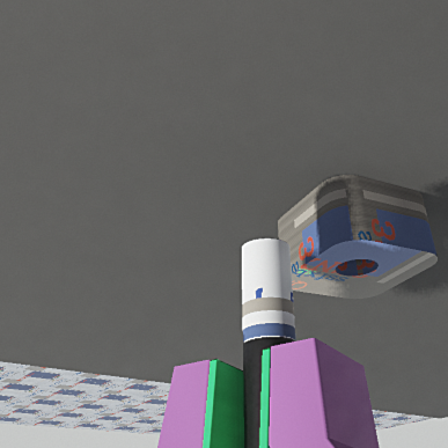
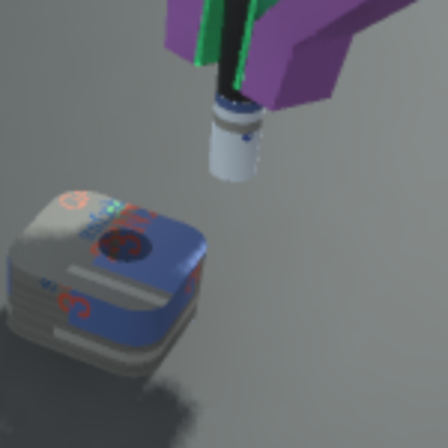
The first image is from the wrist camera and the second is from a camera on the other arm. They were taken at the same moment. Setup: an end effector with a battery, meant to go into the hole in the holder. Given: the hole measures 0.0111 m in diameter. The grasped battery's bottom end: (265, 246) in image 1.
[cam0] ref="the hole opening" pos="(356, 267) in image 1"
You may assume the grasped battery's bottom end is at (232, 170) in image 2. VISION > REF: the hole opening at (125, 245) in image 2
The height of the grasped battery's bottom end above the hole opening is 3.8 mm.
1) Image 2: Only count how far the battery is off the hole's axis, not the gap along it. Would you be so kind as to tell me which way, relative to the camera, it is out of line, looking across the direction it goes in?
Away from the camera
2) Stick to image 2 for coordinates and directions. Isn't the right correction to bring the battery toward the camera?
Yes
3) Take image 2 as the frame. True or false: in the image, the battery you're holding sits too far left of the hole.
False
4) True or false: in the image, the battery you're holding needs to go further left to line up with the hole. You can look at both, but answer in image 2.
True
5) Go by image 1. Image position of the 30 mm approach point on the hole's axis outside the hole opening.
(376, 396)
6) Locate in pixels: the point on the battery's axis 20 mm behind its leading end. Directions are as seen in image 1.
(269, 343)
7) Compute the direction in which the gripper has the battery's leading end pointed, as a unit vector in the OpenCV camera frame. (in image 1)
[-0.03, -0.81, 0.59]
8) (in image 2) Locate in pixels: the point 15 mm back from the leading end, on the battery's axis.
(238, 111)
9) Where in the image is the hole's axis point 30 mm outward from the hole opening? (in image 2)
(137, 120)
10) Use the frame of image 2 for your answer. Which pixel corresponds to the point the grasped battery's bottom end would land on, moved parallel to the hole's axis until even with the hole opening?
(229, 184)
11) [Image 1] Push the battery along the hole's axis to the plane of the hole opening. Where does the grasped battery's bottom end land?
(264, 230)
